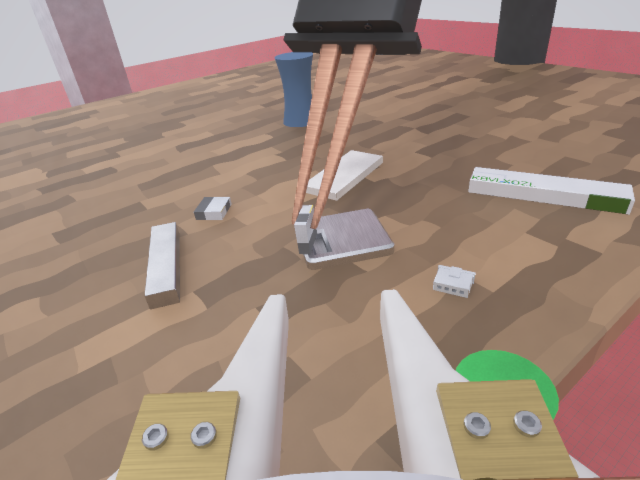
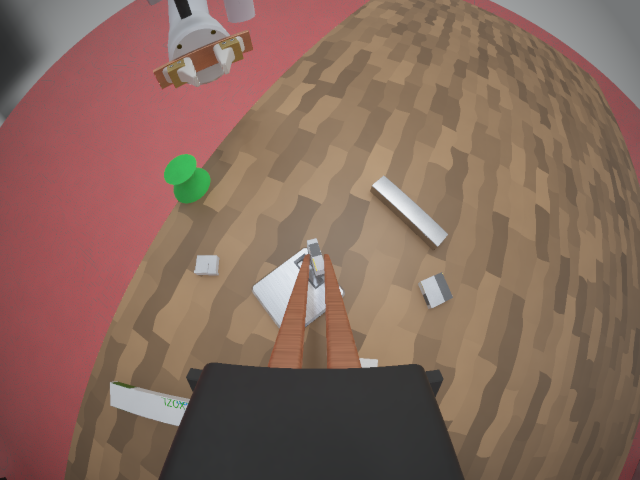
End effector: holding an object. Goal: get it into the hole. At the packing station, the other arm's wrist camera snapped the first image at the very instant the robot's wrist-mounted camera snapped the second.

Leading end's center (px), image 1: [308, 243]
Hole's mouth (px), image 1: [319, 241]
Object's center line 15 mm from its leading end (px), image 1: [305, 224]
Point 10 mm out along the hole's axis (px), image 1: [317, 228]
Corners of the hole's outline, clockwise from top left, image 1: [309, 232], [320, 230], [329, 250], [316, 252]
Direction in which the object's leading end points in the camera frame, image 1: [0.11, 0.83, 0.55]
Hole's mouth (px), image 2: [310, 270]
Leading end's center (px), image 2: [315, 263]
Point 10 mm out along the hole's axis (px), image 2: [309, 267]
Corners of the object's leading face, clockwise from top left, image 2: [307, 250], [315, 248], [324, 276], [315, 278]
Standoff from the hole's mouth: 1.0 mm
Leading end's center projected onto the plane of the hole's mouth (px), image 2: [315, 263]
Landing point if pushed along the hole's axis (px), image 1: [308, 244]
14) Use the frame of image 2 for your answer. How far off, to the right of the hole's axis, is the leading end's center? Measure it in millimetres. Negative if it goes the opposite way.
5.2
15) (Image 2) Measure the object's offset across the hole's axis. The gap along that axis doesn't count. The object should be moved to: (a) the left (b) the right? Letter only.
a
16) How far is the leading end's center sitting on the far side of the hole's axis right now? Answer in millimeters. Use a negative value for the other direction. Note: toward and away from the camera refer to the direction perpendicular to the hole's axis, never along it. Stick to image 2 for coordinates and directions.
5.8
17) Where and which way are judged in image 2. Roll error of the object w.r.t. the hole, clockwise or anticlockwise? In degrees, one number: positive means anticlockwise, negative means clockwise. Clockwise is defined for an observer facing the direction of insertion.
-22
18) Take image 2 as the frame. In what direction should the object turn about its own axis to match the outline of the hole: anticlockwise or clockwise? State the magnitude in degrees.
22° anticlockwise
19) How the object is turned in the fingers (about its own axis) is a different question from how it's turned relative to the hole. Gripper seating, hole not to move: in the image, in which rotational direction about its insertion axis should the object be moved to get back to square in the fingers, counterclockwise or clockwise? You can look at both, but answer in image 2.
Clockwise
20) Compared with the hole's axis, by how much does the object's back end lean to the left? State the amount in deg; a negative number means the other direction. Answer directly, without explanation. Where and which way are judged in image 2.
-2
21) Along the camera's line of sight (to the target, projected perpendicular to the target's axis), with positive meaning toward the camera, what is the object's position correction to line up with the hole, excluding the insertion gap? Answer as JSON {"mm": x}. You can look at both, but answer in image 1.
{"mm": -3.1}
